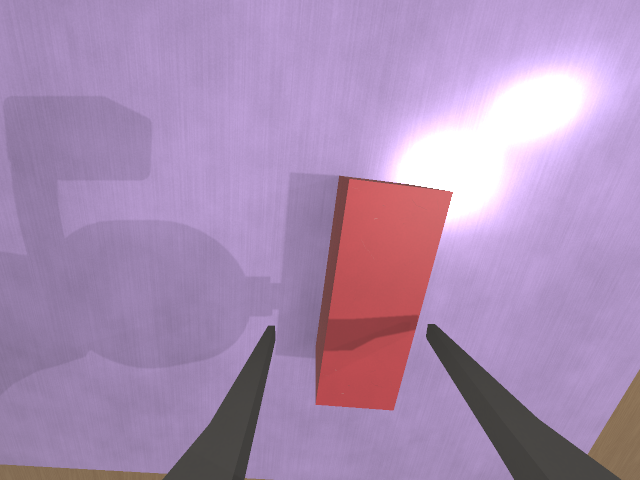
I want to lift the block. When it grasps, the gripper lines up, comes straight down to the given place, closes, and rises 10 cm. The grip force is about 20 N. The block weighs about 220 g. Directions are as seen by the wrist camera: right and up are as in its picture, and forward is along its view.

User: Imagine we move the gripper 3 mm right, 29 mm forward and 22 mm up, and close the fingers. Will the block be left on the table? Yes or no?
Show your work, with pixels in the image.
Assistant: Open fingertips: (289, 275) and (410, 274)
Their height above the table: 18 mm
Way in: clear.
The fingers overlap it by 27 mm from their tips.
Width at the pads: 44 mm
Once gripped, the pads press on it head-on.
Weight: about 220 g
Center of mass: (365, 290), 8 mm horizontally from the middle of where it's gripped
The pads can hold that.
Answer: No

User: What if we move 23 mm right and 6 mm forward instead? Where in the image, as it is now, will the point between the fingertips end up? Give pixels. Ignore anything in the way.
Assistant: (397, 326)

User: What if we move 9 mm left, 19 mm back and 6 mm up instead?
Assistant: (335, 334)

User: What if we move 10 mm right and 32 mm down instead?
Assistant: (373, 398)

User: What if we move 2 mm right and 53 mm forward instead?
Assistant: (344, 301)

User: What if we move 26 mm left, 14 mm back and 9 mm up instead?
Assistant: (292, 321)

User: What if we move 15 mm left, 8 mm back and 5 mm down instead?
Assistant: (319, 349)

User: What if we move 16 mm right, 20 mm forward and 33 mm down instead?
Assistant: (375, 377)
